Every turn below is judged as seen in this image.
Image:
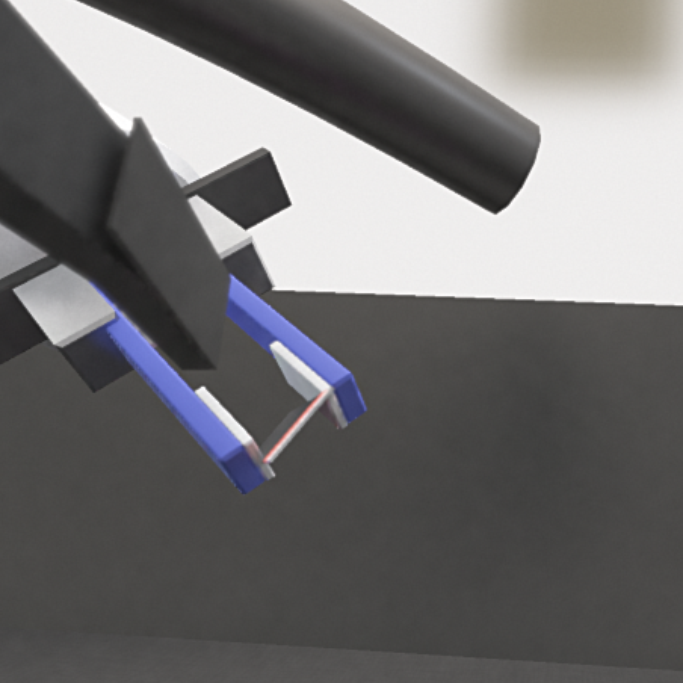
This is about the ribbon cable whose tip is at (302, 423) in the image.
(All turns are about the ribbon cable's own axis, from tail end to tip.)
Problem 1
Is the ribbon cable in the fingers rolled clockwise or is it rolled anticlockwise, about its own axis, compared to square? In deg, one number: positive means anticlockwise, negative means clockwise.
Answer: 15

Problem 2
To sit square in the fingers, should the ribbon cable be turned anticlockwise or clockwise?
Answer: Clockwise
